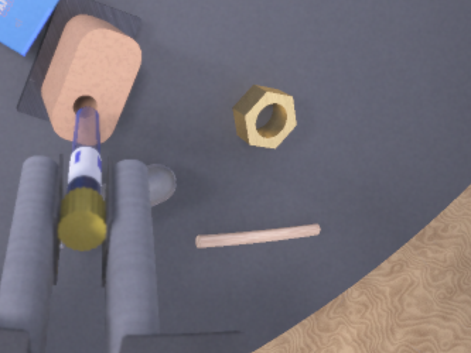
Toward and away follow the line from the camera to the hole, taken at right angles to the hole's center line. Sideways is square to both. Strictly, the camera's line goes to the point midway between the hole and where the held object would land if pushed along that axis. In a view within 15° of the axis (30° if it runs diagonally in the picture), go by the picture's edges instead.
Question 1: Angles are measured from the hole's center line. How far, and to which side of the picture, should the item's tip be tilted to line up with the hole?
10° to the left
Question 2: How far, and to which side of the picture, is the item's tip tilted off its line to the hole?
10° to the right
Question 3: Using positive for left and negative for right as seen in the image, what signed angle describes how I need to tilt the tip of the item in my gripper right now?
10°
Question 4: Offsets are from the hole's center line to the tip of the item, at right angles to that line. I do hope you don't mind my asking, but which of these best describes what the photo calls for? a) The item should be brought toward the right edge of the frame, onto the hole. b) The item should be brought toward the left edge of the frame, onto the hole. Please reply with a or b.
a
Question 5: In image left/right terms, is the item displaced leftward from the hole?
Yes
